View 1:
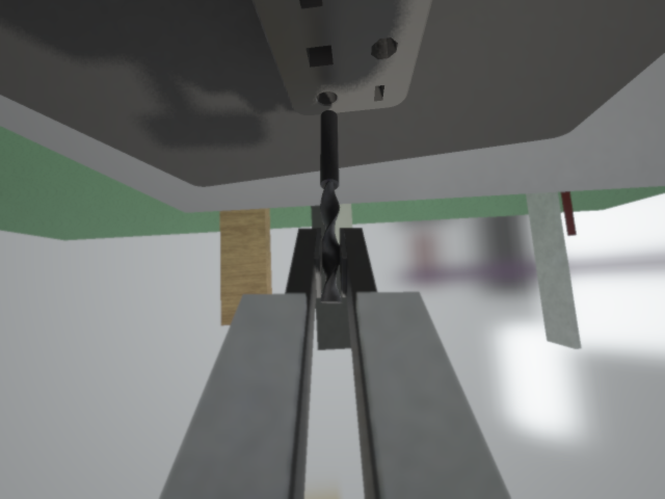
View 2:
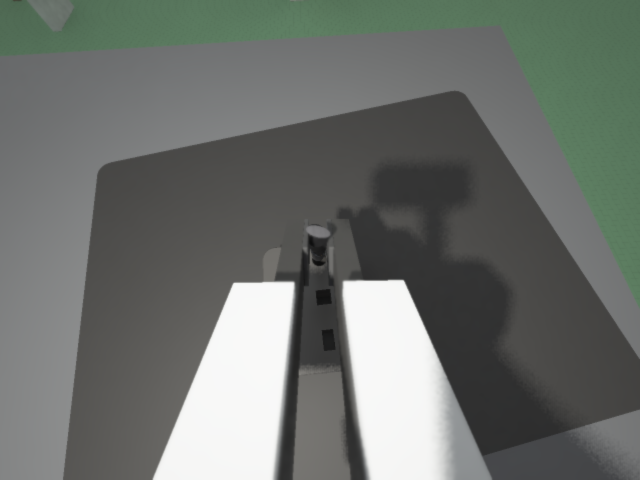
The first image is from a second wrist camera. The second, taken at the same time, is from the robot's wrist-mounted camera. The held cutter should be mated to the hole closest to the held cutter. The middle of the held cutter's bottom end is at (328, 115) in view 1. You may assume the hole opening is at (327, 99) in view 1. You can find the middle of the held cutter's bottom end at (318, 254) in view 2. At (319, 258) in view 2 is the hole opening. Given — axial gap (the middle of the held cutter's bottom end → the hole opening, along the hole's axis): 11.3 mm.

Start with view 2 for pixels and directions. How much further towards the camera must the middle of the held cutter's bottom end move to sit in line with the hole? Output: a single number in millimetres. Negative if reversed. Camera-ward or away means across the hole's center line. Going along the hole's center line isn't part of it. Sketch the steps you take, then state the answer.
View 2: leading end at (318, 254), hole at (319, 258)
View 1: leading end at (328, 115), hole at (327, 99)
Let g be the gap along the axis, d the offset away from view 2's camera, and s the offset to the right in view 2
s ≈ -0.5 mm
In view 2 it looks 3.5 mm out along the axis: 0.34 g + 0.94 d = 3.5
In view 1 it looks 9.1 mm out along the axis: 0.82 g + 0.57 d + 0.05 s = 9.1
Solving: g = 11.4 mm, d = -0.4 mm
Answer: -0.4
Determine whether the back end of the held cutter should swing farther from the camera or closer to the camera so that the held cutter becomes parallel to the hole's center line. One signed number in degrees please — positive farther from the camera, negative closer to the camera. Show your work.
If it were straight, the held cutter would be seen about 21° from end-on
It's seen about 5° from end-on
Its back end leans 21 - 5 = 16° closer to the camera, so its leading end points farther from the camera
Answer: 16
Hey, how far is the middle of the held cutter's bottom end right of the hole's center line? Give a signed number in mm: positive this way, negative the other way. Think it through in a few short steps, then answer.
Leading end at (318, 254), hole at (319, 258)
Gap along the axis ≈ 11.3 mm
Pushed straight in, it lands at (318, 259)
Its miss has a component of 0.6 px left
Scale that way ≈ 1.15 px/mm
Offset = 0.6 / 1.15 = 0.5 mm
Answer: -0.5
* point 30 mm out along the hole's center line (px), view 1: (329, 145)
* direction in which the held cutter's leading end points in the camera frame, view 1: [-0.01, -0.92, 0.38]
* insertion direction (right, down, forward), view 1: [-0.05, -0.99, 0.12]
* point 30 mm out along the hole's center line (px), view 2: (317, 245)
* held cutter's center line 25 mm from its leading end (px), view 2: (318, 252)
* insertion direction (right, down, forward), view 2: [0.04, 0.40, 0.92]
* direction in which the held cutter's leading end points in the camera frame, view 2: [-0.01, 0.14, 0.99]
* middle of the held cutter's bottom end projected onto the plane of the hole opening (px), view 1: (328, 98)
